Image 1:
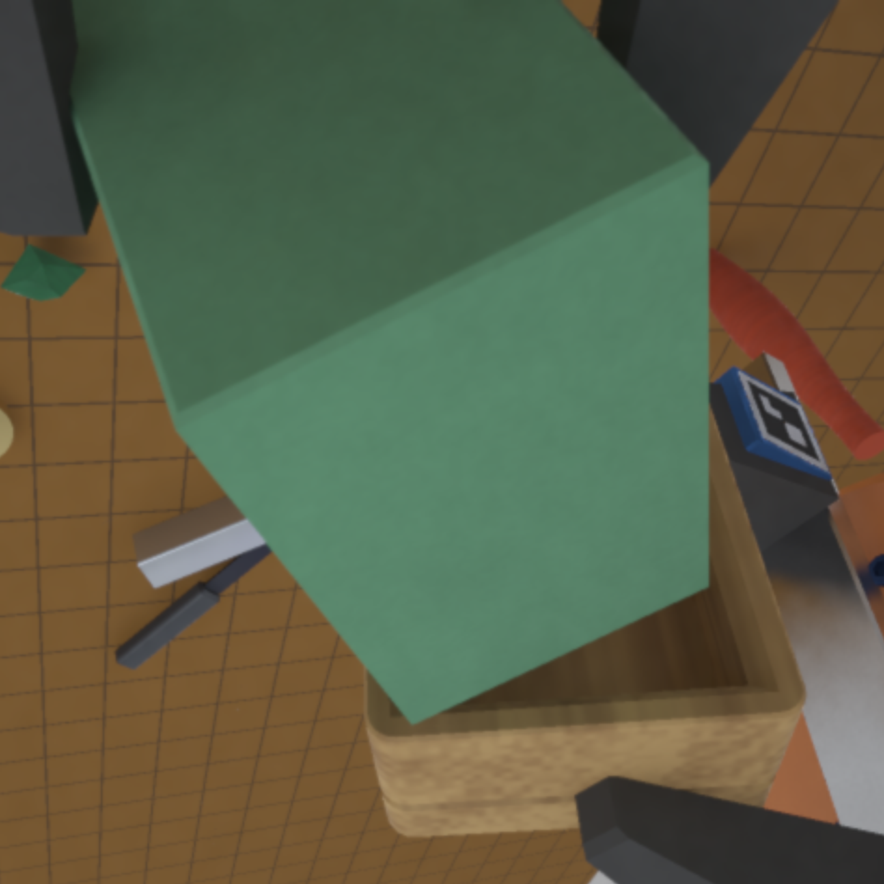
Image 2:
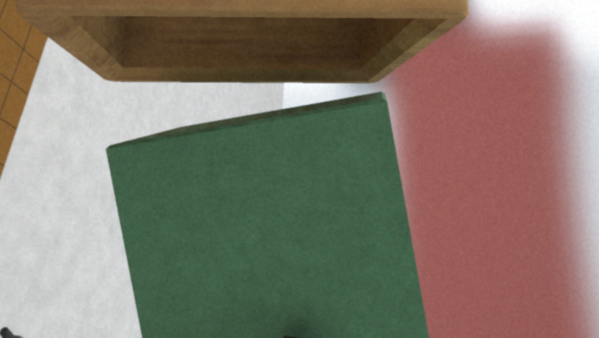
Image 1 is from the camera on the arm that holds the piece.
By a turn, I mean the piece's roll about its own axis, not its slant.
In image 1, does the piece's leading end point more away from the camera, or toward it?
Away
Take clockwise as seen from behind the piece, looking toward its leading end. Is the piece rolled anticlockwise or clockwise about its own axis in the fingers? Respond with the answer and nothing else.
Anticlockwise
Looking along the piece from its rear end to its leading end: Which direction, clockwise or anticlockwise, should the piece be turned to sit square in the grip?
Clockwise
